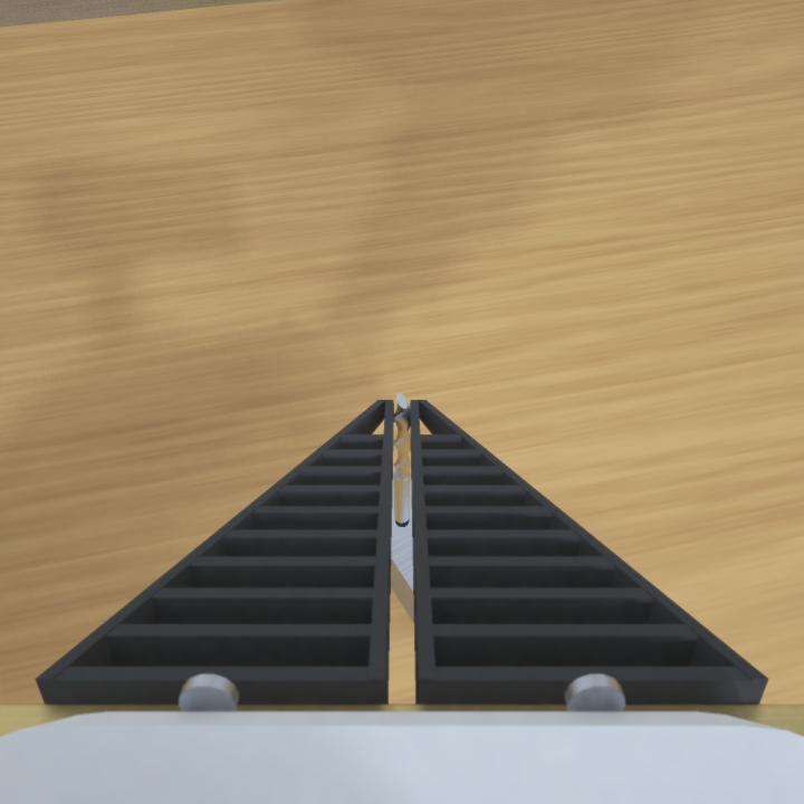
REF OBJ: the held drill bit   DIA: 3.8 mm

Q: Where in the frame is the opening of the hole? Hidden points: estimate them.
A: [402, 520]
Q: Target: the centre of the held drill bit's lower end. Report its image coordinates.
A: [401, 516]
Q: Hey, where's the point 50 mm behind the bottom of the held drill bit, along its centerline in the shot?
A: [401, 407]
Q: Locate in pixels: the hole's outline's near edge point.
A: [402, 527]
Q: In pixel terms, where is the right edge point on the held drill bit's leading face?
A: [409, 516]
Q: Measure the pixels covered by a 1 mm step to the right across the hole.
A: 3.5
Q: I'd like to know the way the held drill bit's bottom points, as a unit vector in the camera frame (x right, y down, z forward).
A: [0.00, 0.57, 0.83]
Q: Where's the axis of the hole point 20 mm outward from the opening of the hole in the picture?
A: [402, 489]
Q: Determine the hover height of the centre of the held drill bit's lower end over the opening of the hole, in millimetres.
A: 19.5 mm
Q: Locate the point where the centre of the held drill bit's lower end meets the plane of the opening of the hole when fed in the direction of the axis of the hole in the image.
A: [401, 545]
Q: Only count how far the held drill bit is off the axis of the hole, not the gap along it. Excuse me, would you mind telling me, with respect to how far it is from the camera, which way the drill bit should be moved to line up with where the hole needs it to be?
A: Farther from the camera
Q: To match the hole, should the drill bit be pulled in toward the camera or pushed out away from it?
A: Pushed out
